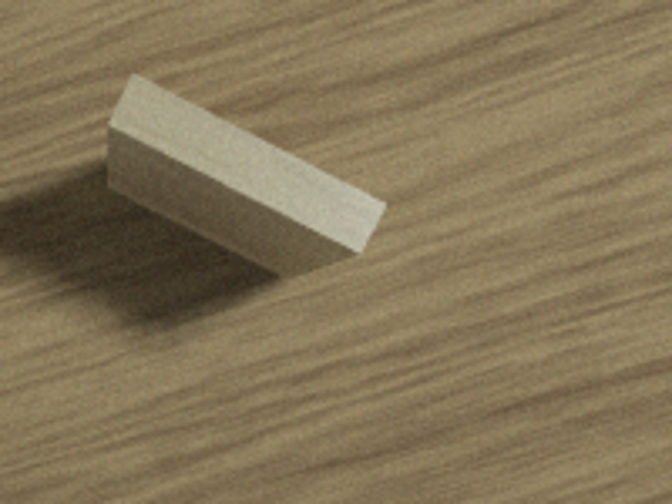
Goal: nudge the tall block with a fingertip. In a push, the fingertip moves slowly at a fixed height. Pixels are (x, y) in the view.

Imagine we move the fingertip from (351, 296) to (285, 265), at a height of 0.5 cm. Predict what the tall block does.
It slides along with almost no turn.
